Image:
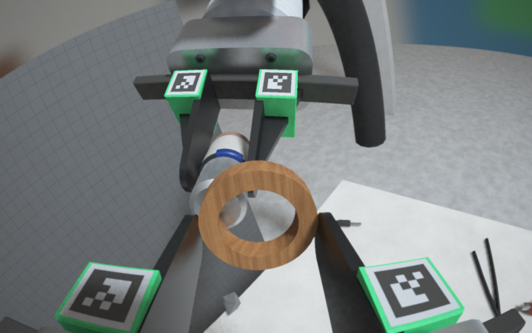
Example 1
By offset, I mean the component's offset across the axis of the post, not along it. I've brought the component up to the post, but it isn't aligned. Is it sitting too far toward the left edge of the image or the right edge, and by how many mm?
The right edge, 14.4 mm

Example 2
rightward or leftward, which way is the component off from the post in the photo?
rightward

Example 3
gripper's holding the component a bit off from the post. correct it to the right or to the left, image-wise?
to the left
